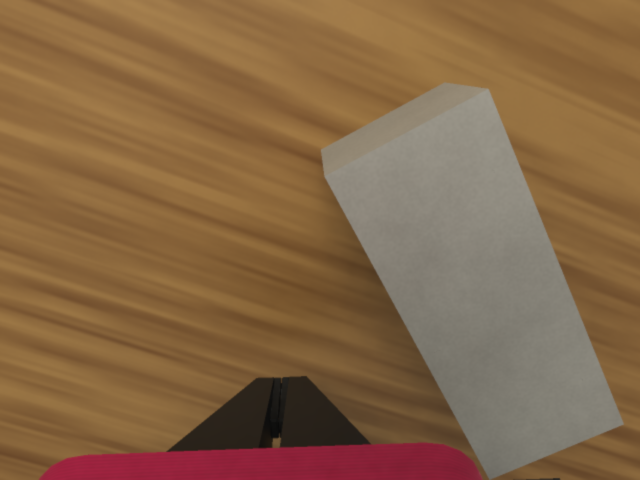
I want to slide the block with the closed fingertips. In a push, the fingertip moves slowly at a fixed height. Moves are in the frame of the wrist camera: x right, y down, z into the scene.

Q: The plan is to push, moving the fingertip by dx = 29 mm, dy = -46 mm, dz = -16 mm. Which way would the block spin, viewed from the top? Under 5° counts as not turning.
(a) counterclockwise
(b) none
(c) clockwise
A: c

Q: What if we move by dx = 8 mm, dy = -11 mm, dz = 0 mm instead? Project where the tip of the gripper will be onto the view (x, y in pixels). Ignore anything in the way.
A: [313, 345]

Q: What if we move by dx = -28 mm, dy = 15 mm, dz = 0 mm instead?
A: [177, 441]

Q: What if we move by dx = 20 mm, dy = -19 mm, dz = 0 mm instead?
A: [357, 313]
